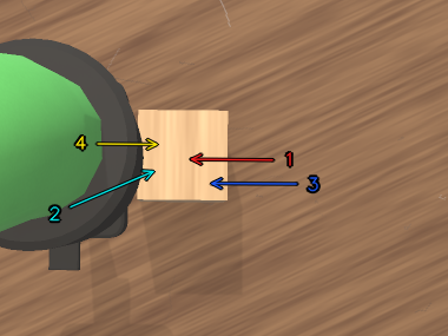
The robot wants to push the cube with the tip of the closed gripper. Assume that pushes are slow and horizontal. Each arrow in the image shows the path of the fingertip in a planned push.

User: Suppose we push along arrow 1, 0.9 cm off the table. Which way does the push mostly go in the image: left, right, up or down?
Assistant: left

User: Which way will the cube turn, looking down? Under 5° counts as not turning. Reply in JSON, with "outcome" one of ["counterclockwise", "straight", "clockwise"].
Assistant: {"outcome": "straight"}
